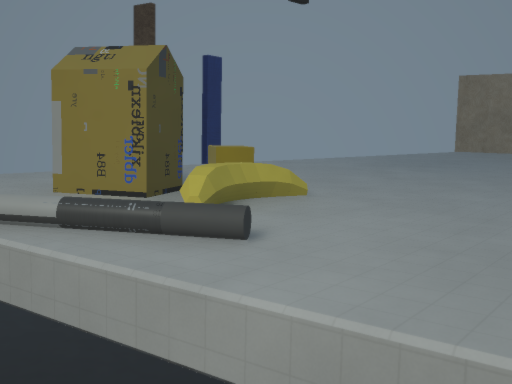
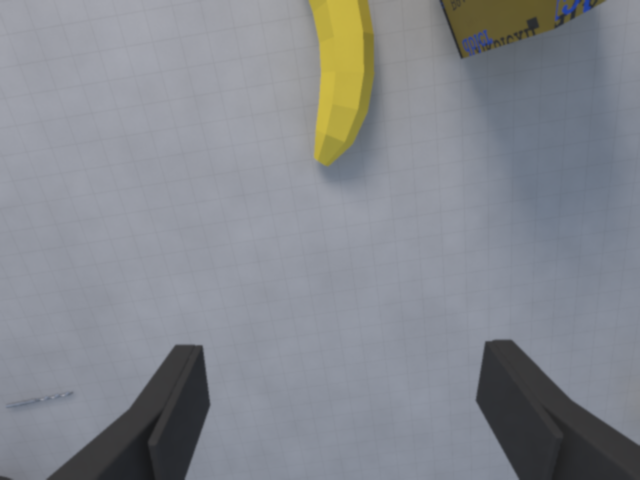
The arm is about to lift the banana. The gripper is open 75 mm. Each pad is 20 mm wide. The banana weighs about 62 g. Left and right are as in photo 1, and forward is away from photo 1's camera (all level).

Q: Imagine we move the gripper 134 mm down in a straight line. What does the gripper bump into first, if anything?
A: Nothing
